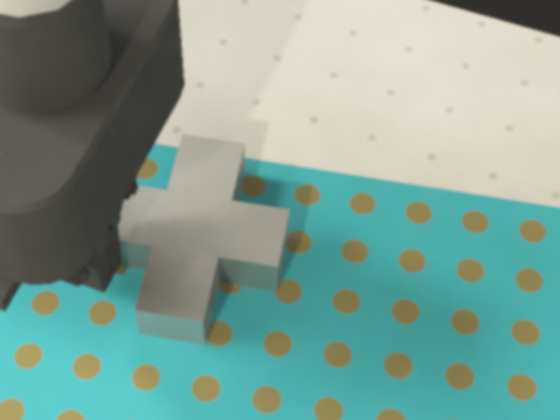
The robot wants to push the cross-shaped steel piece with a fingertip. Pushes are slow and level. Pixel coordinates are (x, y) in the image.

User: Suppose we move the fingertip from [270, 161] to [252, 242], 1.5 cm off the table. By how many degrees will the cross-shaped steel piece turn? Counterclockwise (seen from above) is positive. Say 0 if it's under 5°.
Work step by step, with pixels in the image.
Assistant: In the image, it goes mostly down.
The center of mass is at [193, 236]. Projected to the push's height, it's at [192, 229].
The push's line passes right of the center of mass.
Pushing down, right of the center of mass, turns it clockwise.
Answer: -23
